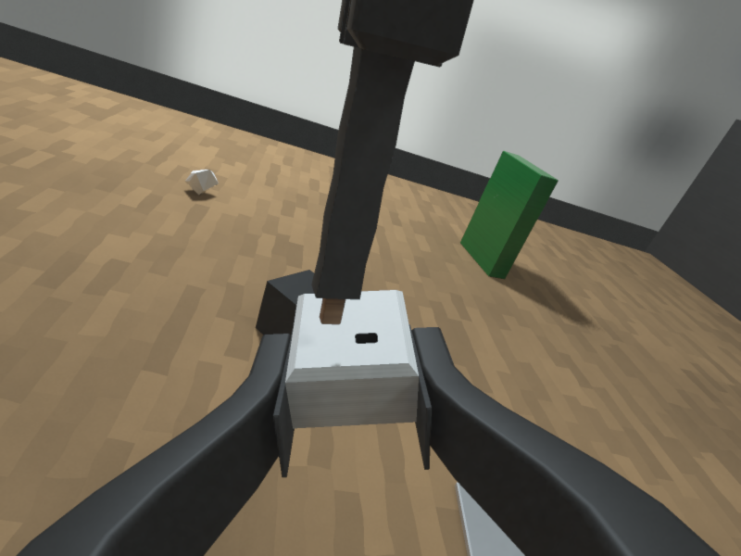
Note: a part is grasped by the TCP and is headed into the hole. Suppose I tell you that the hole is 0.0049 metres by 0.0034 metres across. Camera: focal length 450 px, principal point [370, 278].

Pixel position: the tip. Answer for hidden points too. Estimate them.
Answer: [329, 320]

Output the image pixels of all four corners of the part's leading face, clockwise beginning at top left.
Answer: [318, 316], [338, 317], [341, 324], [320, 324]

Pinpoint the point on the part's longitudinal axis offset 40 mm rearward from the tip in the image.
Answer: [369, 124]

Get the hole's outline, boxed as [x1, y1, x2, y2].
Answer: [355, 332, 377, 343]

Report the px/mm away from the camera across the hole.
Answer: 2.9

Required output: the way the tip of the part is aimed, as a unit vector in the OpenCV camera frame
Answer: [-0.21, 0.87, 0.45]

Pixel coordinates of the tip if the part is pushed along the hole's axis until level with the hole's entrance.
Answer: [331, 345]

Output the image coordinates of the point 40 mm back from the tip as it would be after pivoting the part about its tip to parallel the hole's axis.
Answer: [313, 123]

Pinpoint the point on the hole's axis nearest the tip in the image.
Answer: [365, 313]

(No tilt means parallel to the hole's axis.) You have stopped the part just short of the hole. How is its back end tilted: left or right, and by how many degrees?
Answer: Right, 13°

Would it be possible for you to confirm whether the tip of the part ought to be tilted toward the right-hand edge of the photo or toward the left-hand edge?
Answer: It ought to be tilted toward the right-hand edge.

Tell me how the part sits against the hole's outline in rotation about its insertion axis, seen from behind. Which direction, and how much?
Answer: Counterclockwise, 13 degrees

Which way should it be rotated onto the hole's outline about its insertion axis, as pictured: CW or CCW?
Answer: CW

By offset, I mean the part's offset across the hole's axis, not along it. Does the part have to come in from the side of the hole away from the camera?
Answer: No

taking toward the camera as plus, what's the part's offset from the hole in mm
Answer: +1.9 mm

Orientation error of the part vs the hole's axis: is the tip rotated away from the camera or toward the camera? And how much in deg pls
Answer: toward, 4°

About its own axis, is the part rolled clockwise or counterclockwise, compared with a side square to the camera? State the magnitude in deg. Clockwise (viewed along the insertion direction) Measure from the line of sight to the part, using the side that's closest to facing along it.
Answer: counterclockwise, 18°
